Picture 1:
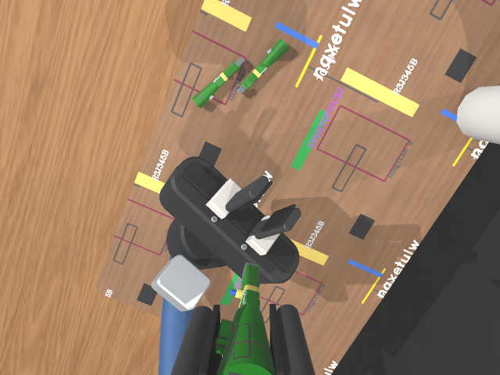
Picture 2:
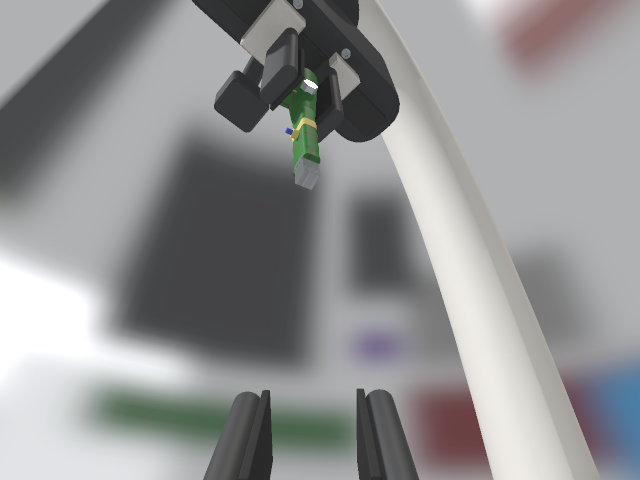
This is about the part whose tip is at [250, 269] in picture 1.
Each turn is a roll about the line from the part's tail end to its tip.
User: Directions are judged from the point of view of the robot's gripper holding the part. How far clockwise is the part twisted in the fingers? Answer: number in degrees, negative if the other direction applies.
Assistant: 17
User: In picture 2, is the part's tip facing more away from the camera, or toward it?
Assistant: toward
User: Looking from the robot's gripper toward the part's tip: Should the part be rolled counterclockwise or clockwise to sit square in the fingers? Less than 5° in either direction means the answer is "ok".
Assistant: counterclockwise
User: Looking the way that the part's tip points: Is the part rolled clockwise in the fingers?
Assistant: yes
